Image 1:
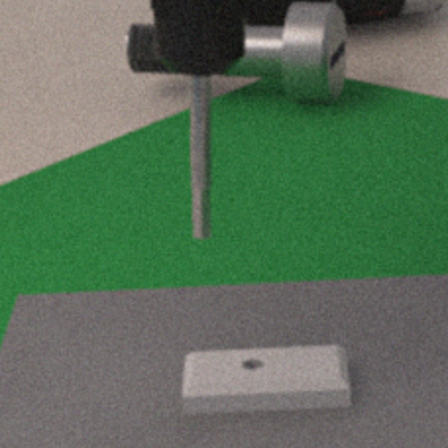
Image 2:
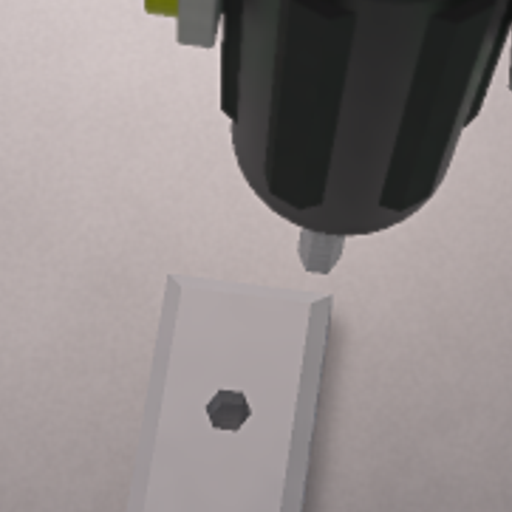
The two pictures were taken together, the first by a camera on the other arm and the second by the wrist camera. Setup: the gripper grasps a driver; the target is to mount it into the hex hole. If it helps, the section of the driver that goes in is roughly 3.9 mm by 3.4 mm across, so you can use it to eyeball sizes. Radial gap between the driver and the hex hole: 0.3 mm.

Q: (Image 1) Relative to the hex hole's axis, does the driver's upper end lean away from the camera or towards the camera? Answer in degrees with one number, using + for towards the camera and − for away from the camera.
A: -4
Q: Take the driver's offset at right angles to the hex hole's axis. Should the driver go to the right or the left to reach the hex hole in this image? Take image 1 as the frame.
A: The right
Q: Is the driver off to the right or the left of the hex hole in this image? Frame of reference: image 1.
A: The left
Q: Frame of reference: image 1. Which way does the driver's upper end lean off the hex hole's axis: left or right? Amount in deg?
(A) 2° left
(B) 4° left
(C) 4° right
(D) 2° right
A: C
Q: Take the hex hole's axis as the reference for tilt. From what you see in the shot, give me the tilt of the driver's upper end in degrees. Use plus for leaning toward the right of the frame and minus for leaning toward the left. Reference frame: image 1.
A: 4°
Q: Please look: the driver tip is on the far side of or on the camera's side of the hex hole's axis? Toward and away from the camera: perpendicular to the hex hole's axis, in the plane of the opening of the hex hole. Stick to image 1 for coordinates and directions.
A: far side
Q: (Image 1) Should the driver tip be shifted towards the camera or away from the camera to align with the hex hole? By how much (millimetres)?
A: 8.5 mm towards
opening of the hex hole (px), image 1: (252, 364)
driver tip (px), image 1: (202, 236)
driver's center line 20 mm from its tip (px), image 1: (201, 134)
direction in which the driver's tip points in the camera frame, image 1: [-0.02, 0.86, 0.51]
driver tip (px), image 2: (318, 255)
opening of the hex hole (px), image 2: (228, 410)
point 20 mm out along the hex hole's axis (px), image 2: (217, 349)
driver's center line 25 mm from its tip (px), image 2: (335, 169)
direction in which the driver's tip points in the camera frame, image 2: [-0.11, 0.26, 0.96]
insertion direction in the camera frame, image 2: [-0.05, 0.33, 0.94]
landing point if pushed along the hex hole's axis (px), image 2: (321, 339)
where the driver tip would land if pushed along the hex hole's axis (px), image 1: (211, 347)
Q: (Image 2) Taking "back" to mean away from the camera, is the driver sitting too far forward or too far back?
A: too far back
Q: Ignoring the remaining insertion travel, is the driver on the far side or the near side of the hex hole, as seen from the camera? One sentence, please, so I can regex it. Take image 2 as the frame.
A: It is on the far side.
